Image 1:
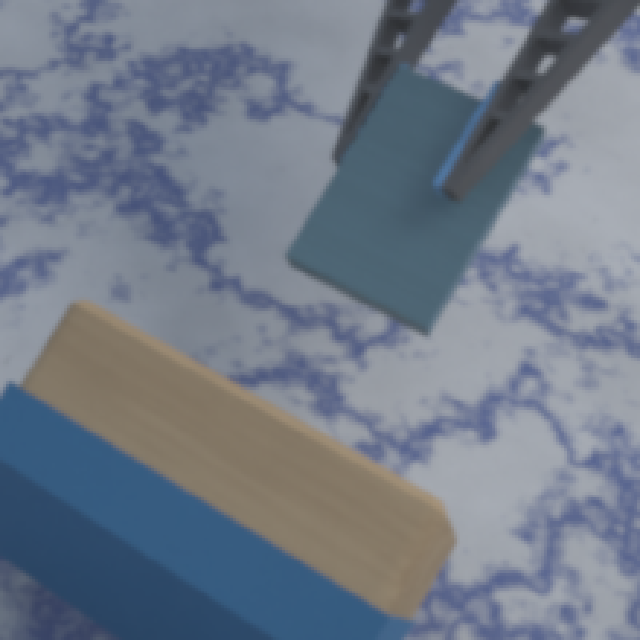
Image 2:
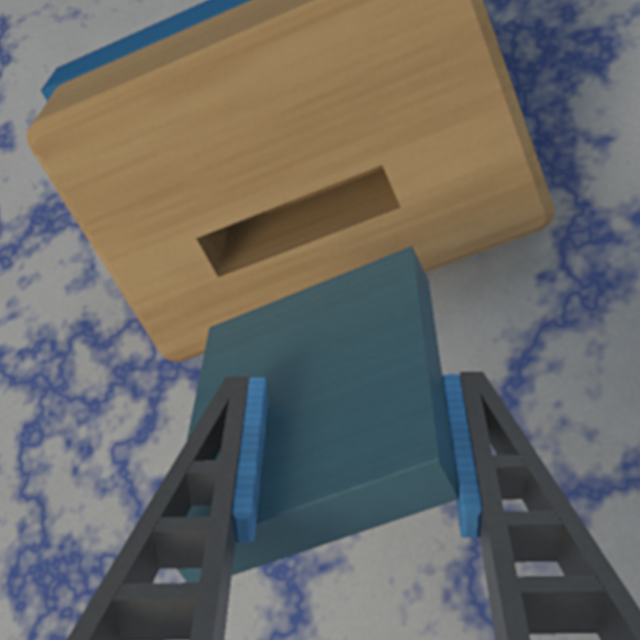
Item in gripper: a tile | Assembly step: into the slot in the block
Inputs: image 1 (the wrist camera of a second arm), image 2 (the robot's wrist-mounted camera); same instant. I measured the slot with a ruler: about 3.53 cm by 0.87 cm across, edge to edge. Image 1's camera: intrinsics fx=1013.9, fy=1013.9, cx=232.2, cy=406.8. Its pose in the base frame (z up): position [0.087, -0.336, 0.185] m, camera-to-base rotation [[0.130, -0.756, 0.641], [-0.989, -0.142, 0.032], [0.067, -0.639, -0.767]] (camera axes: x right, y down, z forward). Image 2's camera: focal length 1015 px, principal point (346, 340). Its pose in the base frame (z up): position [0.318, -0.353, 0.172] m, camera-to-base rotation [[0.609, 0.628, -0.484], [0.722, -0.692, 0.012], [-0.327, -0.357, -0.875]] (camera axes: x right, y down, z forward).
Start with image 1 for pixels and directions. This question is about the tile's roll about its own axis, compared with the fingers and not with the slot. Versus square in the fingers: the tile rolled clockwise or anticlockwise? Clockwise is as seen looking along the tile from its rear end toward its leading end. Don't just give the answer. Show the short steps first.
Across its leading end, its midline runs from (286, 261) to (427, 333)
Square in the fingers, that would run from (297, 274) to (419, 321)
So it's rolled about 23° anticlockwise
Final answer: anticlockwise
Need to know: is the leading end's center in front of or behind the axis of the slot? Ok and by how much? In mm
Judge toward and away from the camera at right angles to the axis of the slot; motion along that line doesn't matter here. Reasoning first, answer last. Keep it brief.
Image 1: leading end at (355, 296), slot at (298, 434)
Image 2: leading end at (317, 303), slot at (297, 223)
Let g be the gap along the axis, d the offset away from image 1's camera, and s the offset to the right in image 1
s ≈ -4.4 mm
In image 1 it looks 30.0 mm out along the axis: 1.0 g - 0.07 d = 30.0
In image 2 it looks 3.9 mm across the axis (right is positive): 0.69 d - 0.72 s = 3.9
Solving: g = 30.1 mm, d = 1.1 mm
Final answer: behind, 1.1 mm
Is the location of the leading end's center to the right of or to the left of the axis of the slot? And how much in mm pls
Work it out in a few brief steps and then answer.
Leading end at (355, 296), slot at (298, 434)
Gap along the axis ≈ 30.1 mm
Pushed straight in, it lands at (279, 423)
Its miss has a component of 21.8 px to the left
Scale that way ≈ 4.99 px/mm
Offset = 21.8 / 4.99 = 4.4 mm
Final answer: left, 4.4 mm
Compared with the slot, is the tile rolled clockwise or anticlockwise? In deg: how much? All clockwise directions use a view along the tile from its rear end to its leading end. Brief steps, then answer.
Across its leading end, its midline runs from (286, 261) to (427, 333)
Matched to the slot, that would run from (287, 262) to (427, 333)
So it's rolled about 2° anticlockwise
Final answer: anticlockwise, 2°
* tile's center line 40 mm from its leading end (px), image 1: (454, 131)
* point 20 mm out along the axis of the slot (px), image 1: (349, 349)
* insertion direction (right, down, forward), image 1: [-0.52, 0.85, -0.06]
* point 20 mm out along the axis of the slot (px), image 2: (293, 280)
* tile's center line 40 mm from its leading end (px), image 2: (310, 483)
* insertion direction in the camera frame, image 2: [-0.01, -0.55, 0.84]
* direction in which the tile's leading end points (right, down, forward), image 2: [-0.01, -0.55, 0.84]
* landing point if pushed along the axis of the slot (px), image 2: (320, 213)
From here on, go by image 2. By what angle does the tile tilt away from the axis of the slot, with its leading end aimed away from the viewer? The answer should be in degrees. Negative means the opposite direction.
0
